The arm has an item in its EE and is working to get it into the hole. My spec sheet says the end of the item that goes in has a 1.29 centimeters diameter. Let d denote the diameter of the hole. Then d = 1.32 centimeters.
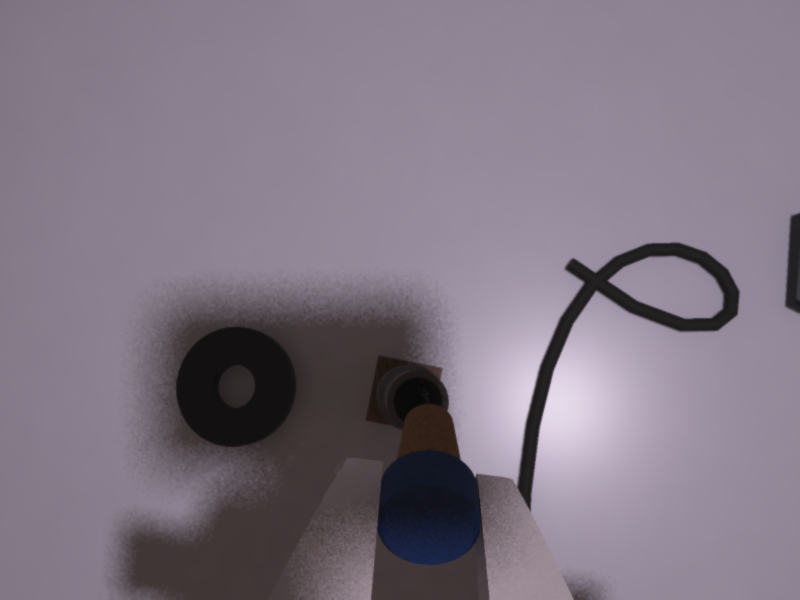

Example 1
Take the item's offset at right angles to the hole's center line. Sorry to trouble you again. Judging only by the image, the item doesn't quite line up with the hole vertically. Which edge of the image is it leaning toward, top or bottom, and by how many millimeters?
Bottom, 3.0 mm
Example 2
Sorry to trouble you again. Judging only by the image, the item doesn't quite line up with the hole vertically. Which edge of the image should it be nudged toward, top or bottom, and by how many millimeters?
Top, 3.0 mm
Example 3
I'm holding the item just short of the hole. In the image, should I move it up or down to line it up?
up
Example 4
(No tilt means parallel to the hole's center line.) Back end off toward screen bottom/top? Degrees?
Toward screen bottom, 31.7°
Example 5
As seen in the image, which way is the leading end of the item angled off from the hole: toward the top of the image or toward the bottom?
top
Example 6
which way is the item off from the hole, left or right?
left
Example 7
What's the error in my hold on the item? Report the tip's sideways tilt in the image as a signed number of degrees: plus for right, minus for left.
4.1°
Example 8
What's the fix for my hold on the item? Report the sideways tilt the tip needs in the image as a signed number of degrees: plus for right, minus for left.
-4.1°
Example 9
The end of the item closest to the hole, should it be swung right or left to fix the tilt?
It should be swung left.
